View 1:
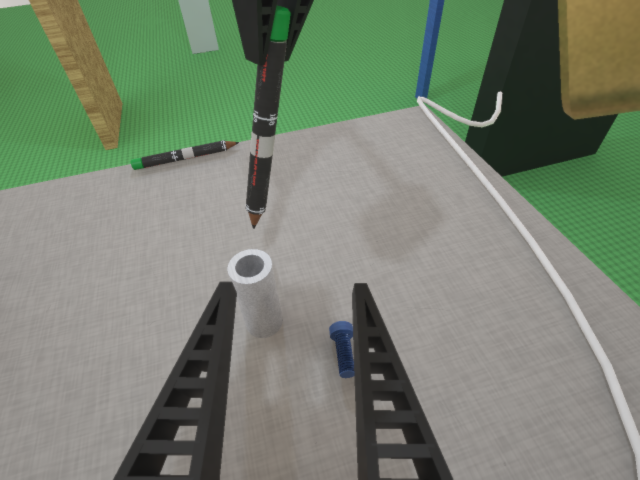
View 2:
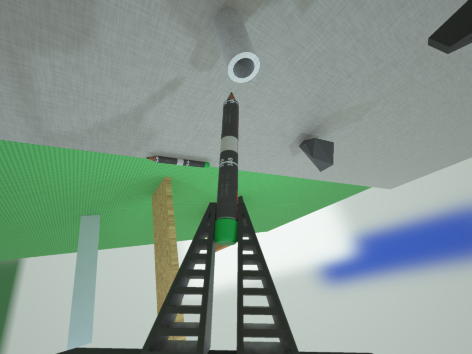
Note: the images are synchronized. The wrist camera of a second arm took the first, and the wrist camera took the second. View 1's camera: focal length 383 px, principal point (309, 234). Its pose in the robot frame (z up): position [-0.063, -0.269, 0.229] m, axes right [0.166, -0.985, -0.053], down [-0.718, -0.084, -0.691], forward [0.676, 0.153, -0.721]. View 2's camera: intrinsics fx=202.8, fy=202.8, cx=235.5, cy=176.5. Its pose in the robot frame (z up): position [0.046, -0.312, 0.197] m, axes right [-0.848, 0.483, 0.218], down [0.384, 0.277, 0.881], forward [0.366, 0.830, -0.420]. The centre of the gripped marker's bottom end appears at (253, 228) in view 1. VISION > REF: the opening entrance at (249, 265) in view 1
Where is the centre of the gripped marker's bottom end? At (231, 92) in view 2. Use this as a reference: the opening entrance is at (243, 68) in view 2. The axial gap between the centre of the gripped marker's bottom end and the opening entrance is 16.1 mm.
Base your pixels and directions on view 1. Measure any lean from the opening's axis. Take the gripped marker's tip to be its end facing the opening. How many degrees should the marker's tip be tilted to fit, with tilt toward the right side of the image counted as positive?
14°
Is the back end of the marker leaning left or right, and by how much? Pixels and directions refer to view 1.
Right, 14°
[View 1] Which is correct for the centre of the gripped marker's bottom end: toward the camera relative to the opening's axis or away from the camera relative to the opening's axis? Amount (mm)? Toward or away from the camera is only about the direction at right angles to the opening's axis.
Away, 13 mm
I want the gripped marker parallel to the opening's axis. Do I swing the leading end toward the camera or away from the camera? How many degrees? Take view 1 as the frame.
Away, 3°
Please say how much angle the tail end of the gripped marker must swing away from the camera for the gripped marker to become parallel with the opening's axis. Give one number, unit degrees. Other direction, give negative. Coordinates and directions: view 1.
-3
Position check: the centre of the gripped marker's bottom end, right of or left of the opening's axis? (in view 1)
Right
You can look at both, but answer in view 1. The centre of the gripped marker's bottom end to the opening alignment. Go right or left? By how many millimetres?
Left, 7 mm
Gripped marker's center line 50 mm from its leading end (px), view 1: (261, 149)
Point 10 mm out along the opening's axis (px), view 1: (246, 254)
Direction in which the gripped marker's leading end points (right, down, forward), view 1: [-0.17, 0.76, 0.63]
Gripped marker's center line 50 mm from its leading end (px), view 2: (229, 143)
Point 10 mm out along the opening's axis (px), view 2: (247, 77)
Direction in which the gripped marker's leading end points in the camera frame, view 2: [0.01, -0.85, 0.52]
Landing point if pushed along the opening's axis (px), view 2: (227, 78)
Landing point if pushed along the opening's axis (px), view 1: (257, 247)
